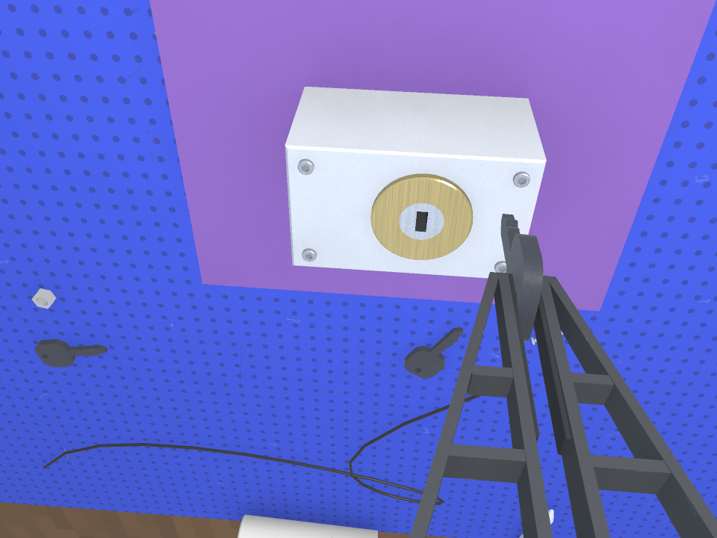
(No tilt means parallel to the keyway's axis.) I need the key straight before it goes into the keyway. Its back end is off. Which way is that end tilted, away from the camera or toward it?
Toward the camera.
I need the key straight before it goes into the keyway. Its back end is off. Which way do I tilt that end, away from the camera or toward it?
Away from the camera.
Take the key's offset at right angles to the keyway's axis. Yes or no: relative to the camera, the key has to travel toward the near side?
No
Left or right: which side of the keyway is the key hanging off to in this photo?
right
